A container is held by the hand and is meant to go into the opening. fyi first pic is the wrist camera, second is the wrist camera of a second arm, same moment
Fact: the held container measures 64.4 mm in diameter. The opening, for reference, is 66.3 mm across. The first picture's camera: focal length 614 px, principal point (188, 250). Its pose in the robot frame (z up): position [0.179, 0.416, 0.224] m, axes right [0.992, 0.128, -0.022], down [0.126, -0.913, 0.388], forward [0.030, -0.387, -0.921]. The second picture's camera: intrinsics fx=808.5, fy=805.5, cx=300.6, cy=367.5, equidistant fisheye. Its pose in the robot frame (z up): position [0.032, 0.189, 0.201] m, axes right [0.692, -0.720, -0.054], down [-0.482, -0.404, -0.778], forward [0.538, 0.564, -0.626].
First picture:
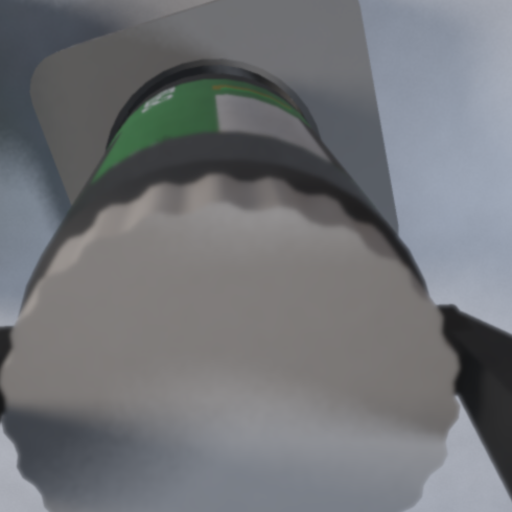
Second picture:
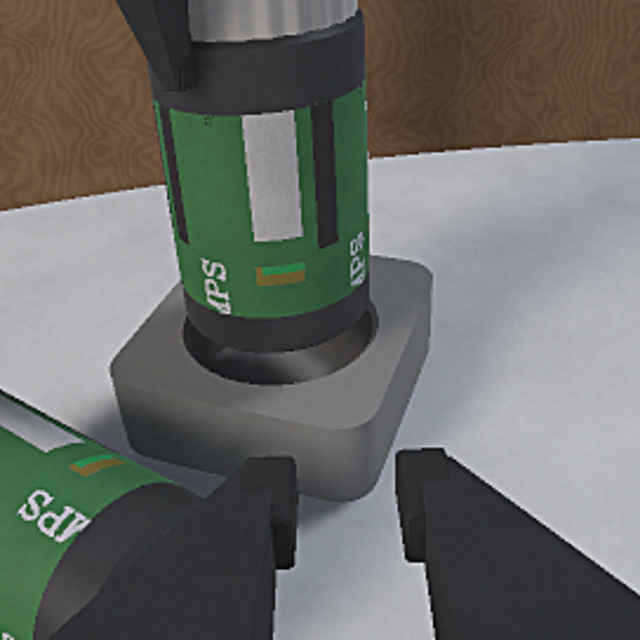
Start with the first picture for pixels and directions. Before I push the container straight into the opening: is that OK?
Yes. It's lined up and straight, so guide it straight in.
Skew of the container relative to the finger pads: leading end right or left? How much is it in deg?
0°
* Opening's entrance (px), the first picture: (213, 173)
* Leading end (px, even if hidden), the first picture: (214, 181)
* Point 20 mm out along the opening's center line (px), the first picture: (214, 192)
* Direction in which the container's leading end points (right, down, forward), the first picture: [0.02, -0.38, 0.92]
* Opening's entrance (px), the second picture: (280, 322)
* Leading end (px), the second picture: (278, 300)
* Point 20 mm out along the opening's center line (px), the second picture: (276, 275)
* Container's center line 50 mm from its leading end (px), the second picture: (266, 171)
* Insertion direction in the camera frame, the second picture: [0.05, 0.78, 0.63]
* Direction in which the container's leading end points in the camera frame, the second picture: [0.06, 0.78, 0.63]
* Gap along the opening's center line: 9.4 mm
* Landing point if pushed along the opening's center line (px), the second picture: (279, 322)
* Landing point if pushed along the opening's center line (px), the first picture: (213, 172)
